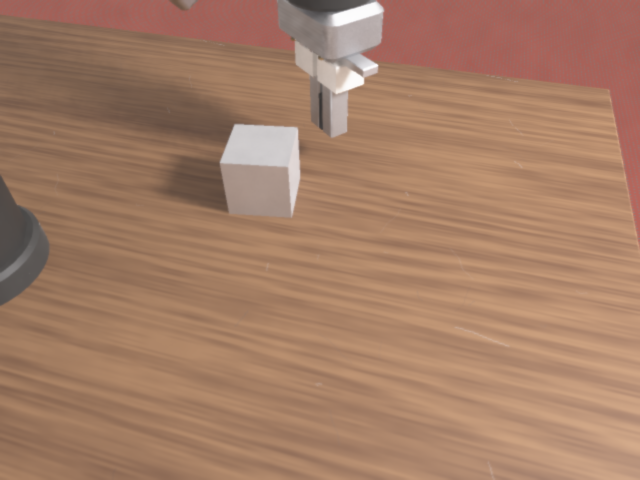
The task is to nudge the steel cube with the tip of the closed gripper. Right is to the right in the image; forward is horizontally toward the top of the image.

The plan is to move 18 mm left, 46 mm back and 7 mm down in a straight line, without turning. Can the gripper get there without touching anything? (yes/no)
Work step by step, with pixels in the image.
Path of the gripper's tip: (328, 126) to (305, 170)
Height above the table: 29 mm to 22 mm
After 32 mm, a finger hits the steel cube at (298, 151).
Answer: no
